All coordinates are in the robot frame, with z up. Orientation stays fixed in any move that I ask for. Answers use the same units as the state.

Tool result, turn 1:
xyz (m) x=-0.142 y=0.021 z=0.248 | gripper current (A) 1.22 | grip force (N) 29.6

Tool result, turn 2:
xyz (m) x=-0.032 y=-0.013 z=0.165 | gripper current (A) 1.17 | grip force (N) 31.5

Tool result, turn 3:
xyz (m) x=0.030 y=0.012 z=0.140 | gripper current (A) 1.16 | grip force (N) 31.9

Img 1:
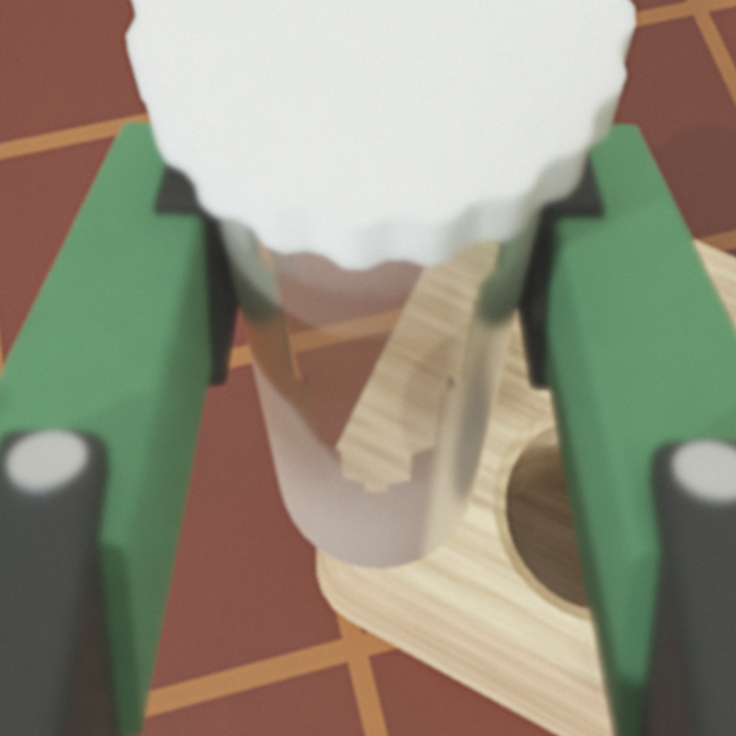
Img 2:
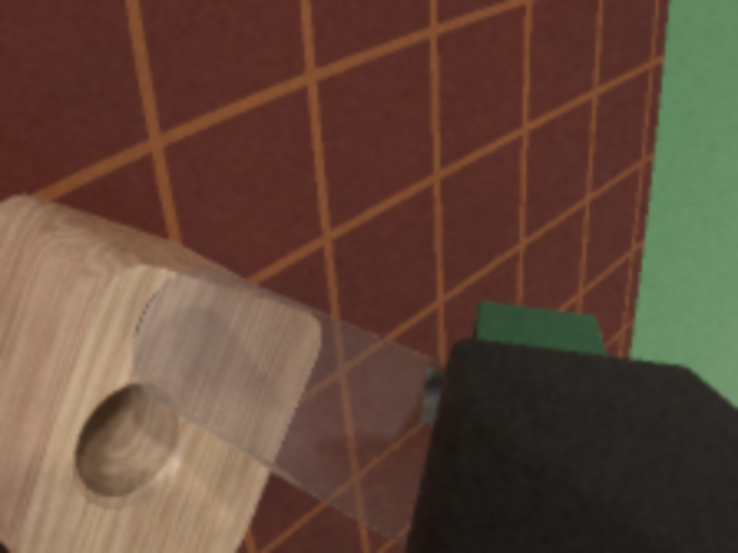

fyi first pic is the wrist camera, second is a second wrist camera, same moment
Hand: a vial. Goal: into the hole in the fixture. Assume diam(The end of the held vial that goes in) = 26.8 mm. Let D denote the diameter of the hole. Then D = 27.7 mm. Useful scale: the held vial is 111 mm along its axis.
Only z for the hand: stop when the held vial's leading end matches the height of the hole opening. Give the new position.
x=0.030 y=0.012 z=0.121
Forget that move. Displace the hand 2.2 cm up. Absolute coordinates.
x=0.030 y=0.012 z=0.162
